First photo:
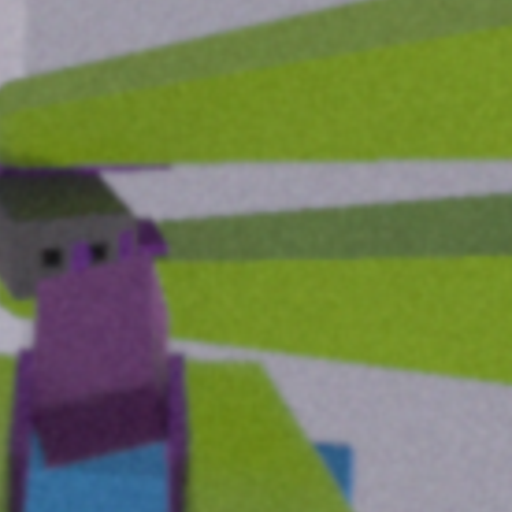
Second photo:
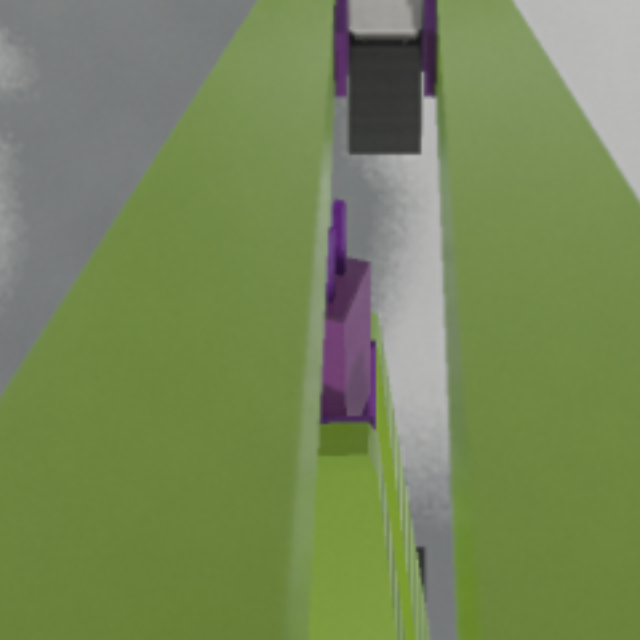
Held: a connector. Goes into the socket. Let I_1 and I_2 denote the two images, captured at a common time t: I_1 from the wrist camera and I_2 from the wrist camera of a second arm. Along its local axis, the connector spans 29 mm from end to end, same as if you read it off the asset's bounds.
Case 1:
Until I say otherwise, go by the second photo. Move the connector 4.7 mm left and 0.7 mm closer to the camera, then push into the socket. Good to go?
Not yet. That move goes the wrong way. Tilt the connector's tail end 19° closer to the camera, pivoting on its tip. Roll it 17° clockwise, as seen from its tail end. Move the connector 4.7 mm right and 0.7 mm closer to the camera. Then guide it straight in.
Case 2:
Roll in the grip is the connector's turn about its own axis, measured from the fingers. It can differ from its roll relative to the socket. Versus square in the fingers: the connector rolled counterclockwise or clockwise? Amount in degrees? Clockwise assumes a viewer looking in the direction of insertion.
Counterclockwise, 17°
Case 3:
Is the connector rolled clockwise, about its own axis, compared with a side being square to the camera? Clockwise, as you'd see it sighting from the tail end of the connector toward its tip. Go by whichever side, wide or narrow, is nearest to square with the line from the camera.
No
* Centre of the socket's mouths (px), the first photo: (74, 256)
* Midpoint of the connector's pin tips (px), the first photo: (104, 242)
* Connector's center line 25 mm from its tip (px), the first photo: (100, 397)
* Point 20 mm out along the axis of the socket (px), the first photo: (161, 366)
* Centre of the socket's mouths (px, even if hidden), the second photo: (385, 131)
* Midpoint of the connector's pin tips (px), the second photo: (332, 216)
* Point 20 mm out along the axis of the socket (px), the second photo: (384, 328)
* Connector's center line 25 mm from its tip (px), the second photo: (337, 392)
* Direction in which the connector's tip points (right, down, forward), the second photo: [0.02, -0.78, -0.62]
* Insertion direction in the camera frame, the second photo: [0.01, -0.94, -0.34]
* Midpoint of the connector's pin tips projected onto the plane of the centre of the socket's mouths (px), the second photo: (332, 128)
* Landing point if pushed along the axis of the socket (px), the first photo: (68, 199)
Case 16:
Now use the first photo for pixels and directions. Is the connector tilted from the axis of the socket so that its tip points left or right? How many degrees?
Right, 19°
